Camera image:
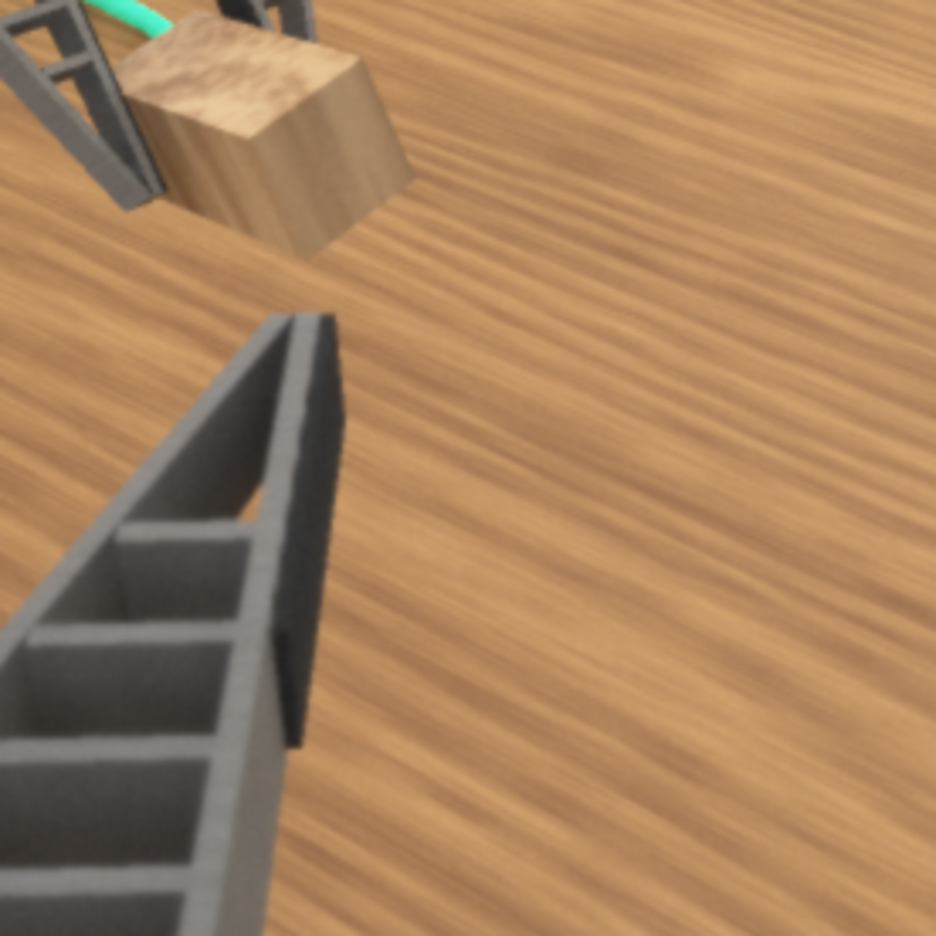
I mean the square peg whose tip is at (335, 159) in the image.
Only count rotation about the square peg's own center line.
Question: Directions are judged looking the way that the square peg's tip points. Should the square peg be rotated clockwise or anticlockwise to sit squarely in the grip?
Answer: Anticlockwise
